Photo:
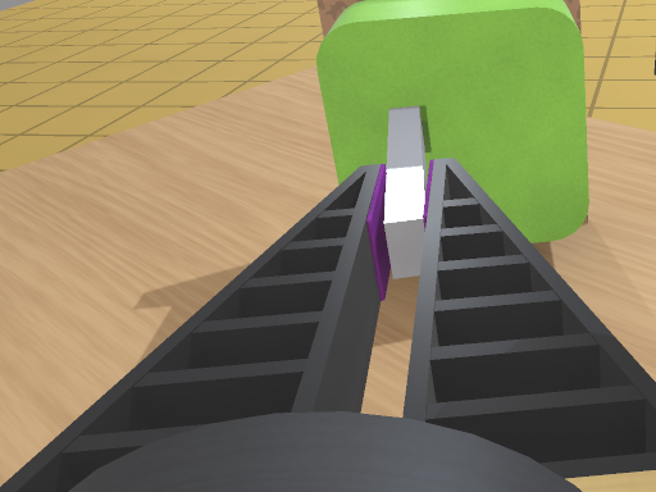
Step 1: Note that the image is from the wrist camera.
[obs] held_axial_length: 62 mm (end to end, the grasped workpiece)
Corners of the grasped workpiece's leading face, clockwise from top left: [389, 108], [419, 105], [424, 147], [395, 151]
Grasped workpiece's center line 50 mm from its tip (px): [408, 218]
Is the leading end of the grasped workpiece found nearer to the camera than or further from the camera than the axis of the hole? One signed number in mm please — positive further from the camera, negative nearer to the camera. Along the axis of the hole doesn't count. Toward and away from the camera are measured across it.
-3.0
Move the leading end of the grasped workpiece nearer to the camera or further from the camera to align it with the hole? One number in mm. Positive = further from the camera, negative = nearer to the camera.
3.0
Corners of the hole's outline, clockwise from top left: [390, 108], [425, 105], [431, 152], [397, 155]
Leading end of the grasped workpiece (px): [407, 128]
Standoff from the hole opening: 6.5 mm
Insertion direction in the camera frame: [-0.05, -0.42, 0.90]
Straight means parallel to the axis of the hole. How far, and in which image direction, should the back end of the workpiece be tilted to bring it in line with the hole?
4° to the left
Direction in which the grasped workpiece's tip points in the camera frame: [-0.14, -0.40, 0.90]
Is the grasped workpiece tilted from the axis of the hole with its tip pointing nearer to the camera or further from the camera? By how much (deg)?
Further, 2 degrees
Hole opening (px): [411, 130]
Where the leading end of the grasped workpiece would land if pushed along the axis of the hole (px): [409, 119]
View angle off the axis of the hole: 22 degrees
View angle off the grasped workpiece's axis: 21 degrees
